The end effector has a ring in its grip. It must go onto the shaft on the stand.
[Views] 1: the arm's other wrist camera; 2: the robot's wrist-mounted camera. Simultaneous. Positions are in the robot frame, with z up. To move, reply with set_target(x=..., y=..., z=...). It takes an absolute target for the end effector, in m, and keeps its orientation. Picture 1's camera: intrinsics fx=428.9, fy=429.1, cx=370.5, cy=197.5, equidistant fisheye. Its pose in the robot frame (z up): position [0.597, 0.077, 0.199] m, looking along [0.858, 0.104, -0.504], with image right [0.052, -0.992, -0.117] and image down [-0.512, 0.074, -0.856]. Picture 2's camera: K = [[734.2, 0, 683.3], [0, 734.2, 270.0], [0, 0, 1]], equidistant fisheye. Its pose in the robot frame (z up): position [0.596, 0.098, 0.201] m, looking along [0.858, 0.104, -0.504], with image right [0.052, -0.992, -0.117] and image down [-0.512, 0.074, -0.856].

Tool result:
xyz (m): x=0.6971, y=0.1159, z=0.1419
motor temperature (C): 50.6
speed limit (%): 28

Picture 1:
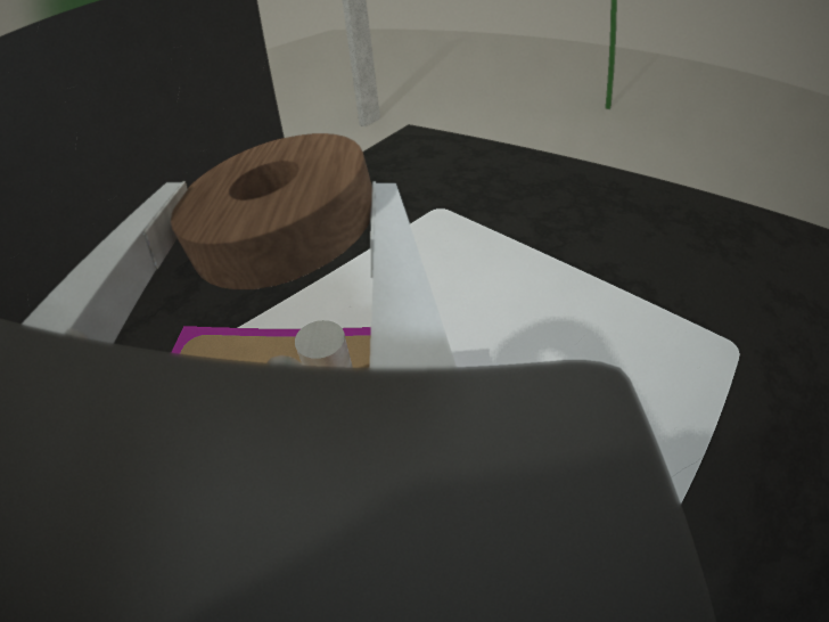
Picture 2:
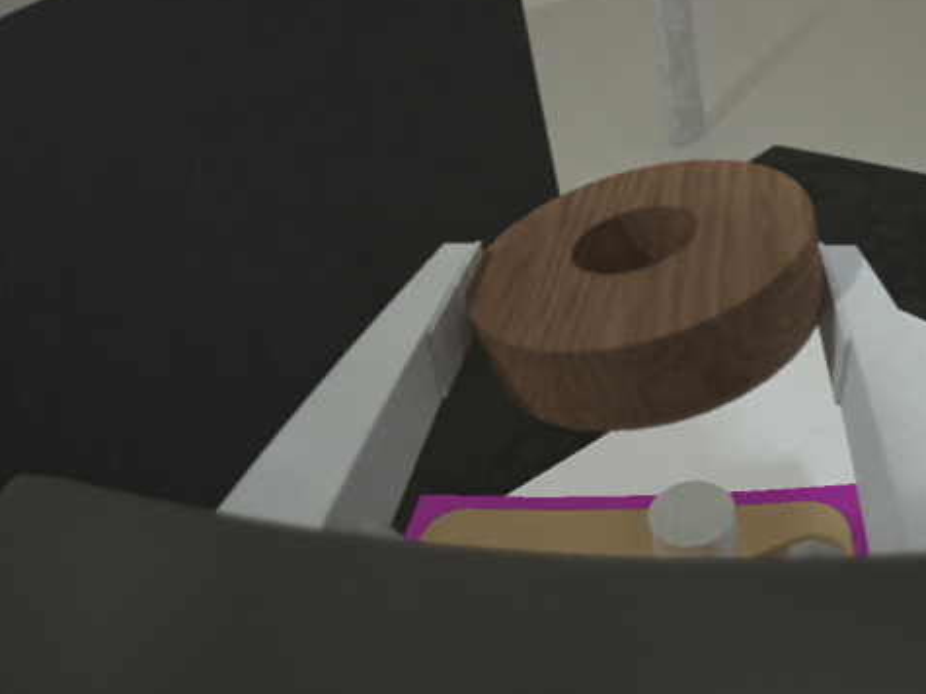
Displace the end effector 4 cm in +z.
set_target(x=0.6971, y=0.1159, z=0.1819)
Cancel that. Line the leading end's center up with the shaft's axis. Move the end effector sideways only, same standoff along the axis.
set_target(x=0.7041, y=0.1169, z=0.1419)
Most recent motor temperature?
50.6 C
